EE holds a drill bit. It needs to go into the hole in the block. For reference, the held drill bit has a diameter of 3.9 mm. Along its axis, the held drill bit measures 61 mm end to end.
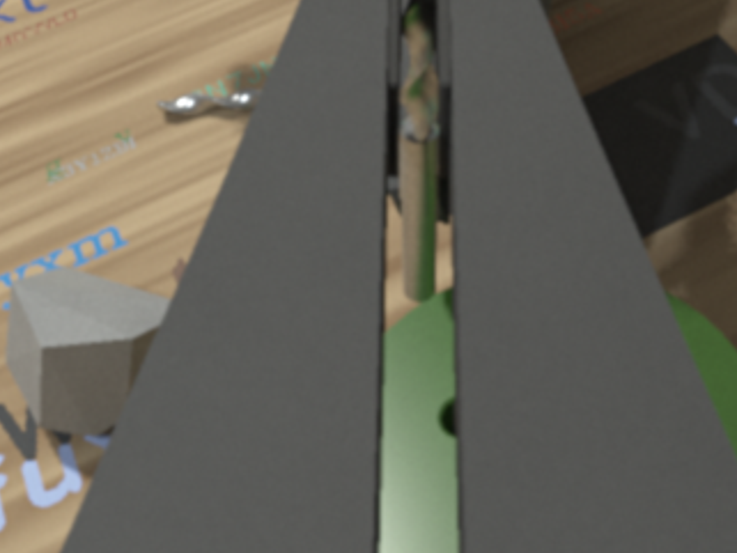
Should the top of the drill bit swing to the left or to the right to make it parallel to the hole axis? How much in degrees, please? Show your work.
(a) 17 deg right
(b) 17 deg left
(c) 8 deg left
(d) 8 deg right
Leading end at [419, 290]
30 mm back along its center line: [419, 110]
If it were straight, that would be at [376, 113]
The difference has a component of 42.7 px to the right
At about 10.09 px/mm, that's 42.7 / 10.09 = 4.2 mm
Its top leans asin(4.2 / 30) = 8° that way, so its leading end points to the left
Final answer: c
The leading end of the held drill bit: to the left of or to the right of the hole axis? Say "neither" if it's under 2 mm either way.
neither
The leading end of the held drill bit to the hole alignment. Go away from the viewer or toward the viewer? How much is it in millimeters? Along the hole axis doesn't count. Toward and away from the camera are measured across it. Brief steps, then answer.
Leading end at [419, 290], hole at [461, 416]
Gap along the axis ≈ 21.4 mm
Pushed straight in, it lands at [443, 390]
Its miss has a component of 29.9 px away from the viewer
Scale that way ≈ 7.24 px/mm
Offset = 29.9 / 7.24 = 4.1 mm
Final answer: toward, 4.1 mm
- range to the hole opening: 17.0 cm
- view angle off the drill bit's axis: 35 deg
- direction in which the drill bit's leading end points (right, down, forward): [0.00, 0.75, 0.66]
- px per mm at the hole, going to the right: 8.2
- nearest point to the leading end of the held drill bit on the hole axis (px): [438, 317]
